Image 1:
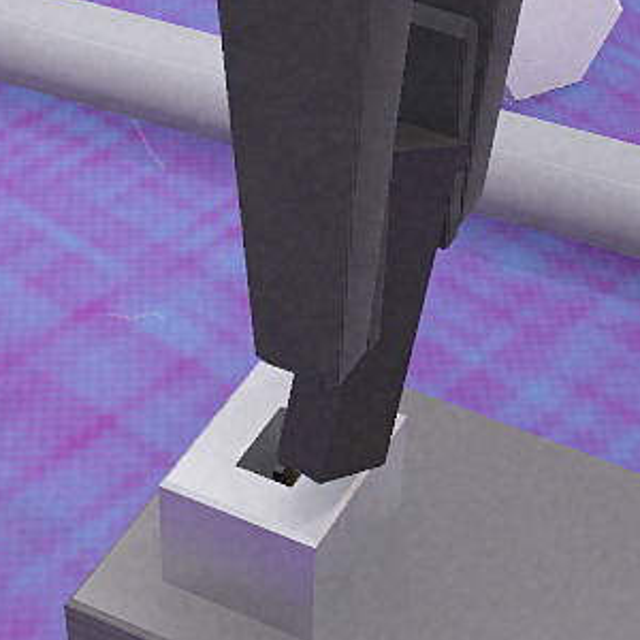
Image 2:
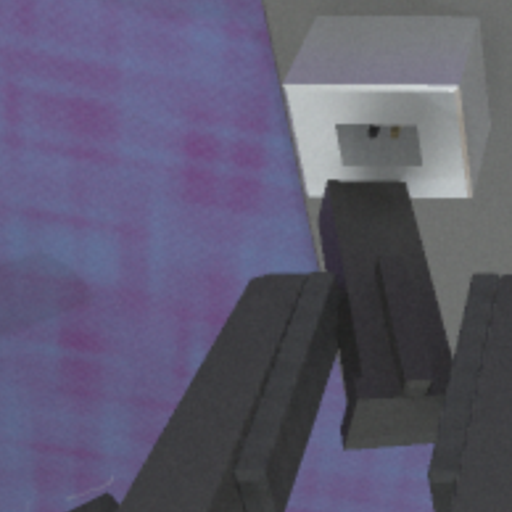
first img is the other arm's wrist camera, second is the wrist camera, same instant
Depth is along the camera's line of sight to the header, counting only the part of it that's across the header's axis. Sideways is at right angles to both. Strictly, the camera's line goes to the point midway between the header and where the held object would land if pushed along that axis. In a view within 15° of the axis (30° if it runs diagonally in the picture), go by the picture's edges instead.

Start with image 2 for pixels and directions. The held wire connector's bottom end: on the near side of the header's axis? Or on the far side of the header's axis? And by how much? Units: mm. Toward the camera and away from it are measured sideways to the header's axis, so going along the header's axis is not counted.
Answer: Far side, 4.9 mm
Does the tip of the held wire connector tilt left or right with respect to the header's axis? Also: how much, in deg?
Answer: Left, 20°
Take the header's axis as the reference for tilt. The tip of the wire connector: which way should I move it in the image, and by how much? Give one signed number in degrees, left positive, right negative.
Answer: -20°
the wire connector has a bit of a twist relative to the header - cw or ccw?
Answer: cw
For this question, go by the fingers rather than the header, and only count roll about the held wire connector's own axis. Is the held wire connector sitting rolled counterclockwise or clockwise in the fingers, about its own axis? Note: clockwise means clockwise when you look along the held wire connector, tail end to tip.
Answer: Clockwise
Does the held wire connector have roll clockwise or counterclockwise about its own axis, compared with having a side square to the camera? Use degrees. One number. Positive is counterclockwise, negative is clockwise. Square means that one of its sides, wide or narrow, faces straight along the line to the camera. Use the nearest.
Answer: -21
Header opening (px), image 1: x=286, y=446
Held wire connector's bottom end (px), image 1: x=330, y=464
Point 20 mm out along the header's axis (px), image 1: x=291, y=237
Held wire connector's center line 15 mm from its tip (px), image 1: x=373, y=275
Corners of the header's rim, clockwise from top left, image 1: x=280, y=406, x=336, y=427, x=291, y=488, x=234, y=465
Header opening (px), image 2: x=379, y=145
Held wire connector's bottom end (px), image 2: x=361, y=198
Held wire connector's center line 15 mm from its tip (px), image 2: x=387, y=319
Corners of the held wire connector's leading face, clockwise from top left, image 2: x=326, y=177, x=405, y=179, x=394, y=218, x=316, y=218
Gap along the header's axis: 1.9 mm
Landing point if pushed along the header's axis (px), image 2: x=366, y=184
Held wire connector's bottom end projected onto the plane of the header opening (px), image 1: x=329, y=482
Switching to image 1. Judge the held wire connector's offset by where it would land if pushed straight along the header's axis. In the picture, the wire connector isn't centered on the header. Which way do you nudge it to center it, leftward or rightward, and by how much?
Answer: Leftward, 3.3 mm
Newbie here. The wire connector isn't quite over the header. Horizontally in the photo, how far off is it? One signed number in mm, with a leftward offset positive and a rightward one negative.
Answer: -3.3 mm
